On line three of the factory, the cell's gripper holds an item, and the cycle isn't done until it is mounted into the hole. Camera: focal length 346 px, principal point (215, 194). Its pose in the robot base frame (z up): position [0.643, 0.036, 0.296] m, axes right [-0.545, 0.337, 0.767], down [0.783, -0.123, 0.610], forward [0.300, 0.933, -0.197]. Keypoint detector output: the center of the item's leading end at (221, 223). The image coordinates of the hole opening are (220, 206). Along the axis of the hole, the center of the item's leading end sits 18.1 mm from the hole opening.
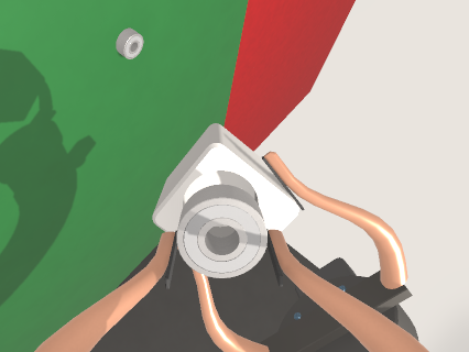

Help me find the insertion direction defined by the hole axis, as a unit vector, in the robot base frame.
[0.00, 0.91, -0.41]
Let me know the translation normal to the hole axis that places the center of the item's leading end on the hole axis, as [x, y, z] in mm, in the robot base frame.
[-0.1, 0.0, 0.0]
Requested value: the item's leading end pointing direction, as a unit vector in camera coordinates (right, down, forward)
[-0.01, -0.36, 0.93]
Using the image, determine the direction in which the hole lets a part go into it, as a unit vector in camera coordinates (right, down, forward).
[-0.01, -0.36, 0.93]
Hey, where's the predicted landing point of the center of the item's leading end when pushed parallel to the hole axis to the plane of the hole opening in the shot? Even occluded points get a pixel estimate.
(220, 207)
